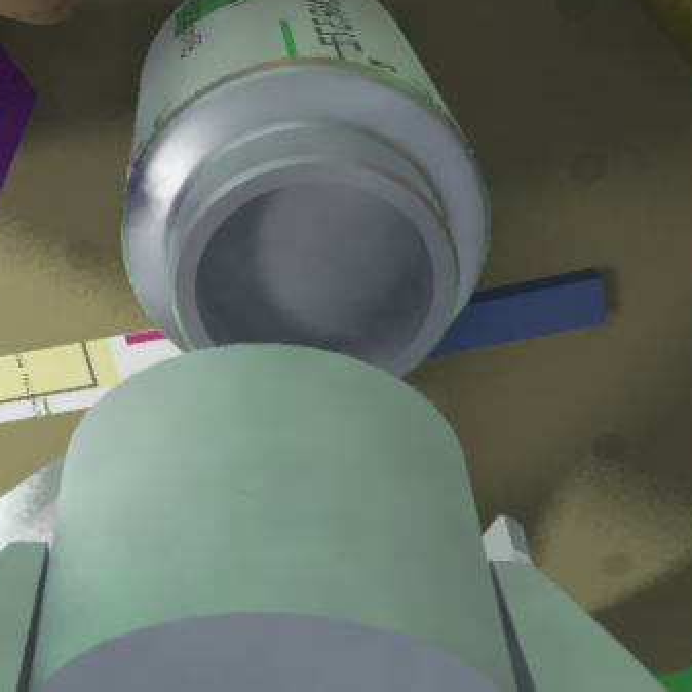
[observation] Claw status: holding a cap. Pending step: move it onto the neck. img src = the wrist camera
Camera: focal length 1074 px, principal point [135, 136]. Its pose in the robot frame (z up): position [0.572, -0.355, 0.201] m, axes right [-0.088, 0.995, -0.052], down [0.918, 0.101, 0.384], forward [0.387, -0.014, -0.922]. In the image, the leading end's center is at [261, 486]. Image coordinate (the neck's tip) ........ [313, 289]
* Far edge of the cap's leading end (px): [283, 603]
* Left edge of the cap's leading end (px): [69, 496]
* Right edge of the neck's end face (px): [455, 272]
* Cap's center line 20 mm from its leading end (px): [267, 653]
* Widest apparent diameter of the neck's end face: 280 px
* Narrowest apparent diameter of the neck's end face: 240 px
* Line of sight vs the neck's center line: 31°
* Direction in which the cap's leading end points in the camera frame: [0.07, -0.55, 0.83]
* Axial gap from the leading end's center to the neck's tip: 28 mm
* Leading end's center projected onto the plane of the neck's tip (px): [250, 348]

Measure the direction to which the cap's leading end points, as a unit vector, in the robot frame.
[-0.19, 0.00, -0.98]

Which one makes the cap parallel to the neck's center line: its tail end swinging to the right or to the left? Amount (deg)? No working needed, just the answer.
Right, 3°

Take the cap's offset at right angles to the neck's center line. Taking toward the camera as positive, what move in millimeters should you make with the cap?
8 mm

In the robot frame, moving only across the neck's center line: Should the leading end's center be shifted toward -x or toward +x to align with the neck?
-x

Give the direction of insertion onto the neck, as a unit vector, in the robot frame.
[0.00, 0.00, -1.00]

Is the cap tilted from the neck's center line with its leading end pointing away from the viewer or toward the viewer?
Toward
